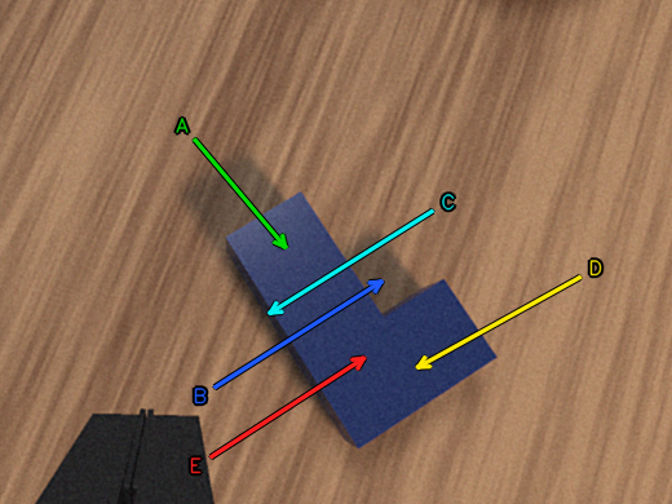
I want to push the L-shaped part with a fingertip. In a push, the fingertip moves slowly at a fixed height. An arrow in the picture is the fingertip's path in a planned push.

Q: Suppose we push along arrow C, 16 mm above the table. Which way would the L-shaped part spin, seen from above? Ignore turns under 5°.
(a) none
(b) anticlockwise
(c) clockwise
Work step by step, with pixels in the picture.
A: The push goes from (432, 211) to (270, 312).
In the picture, it goes mostly left.
The center of mass is at (347, 323).
The push's line passes above the center of mass.
Pushing left, above the center of mass, turns it counterclockwise.
Answer: b
